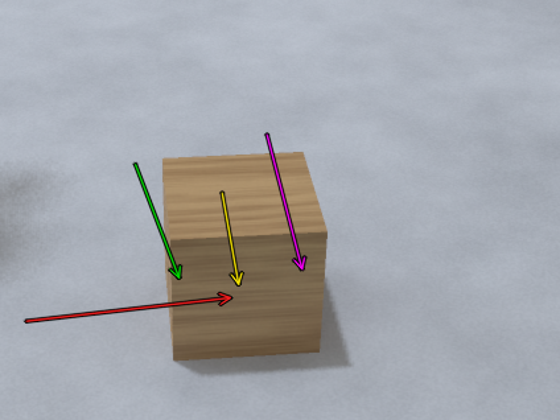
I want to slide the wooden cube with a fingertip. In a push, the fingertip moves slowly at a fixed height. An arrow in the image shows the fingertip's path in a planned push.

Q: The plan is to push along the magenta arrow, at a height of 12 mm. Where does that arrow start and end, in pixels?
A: From (267, 134) to (302, 268)

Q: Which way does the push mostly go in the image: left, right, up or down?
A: down

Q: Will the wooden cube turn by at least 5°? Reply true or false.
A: true
